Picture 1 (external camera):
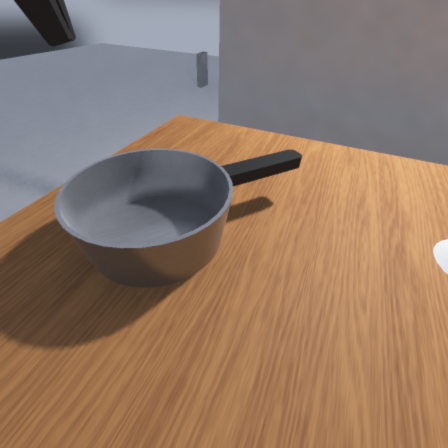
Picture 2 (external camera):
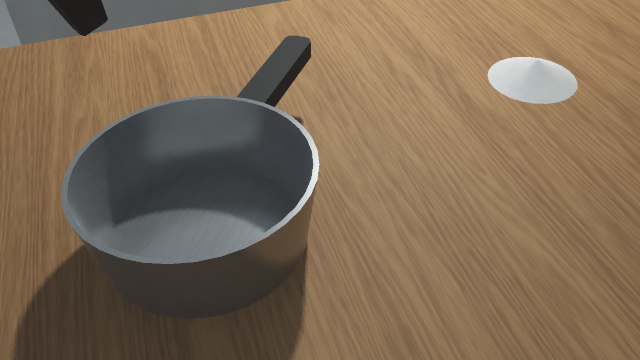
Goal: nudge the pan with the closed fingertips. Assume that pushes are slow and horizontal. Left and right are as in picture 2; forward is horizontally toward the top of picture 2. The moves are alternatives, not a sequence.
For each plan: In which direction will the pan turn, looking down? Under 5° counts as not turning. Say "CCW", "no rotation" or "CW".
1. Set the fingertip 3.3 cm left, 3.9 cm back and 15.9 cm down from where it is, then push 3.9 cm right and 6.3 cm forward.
CW
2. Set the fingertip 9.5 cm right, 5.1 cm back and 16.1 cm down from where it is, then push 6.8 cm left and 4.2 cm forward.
CW
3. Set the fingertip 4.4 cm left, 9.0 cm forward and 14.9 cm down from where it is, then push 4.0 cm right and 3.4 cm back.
no rotation
